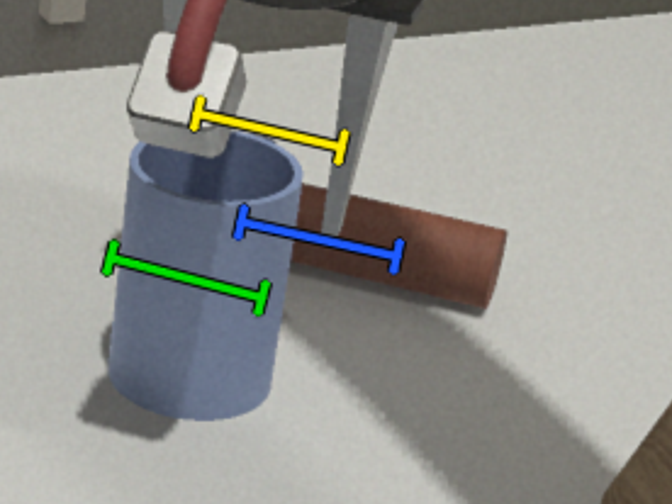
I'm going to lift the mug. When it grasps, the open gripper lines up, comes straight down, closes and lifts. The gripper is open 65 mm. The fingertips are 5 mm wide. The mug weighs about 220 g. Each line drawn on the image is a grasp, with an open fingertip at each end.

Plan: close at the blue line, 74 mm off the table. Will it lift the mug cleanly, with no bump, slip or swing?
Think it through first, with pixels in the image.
Open fingertips: (241, 222) and (396, 256)
Way in: clear.
The fingers overlap it by 28 mm from their tips.
Width at the pads: 7 mm
Once gripped, the pads press on it head-on.
Weight: about 220 g
Center of mass: (206, 278), 32 mm horizontally from the middle of where it's gripped
The pads can hold that.
Answer: Yes.
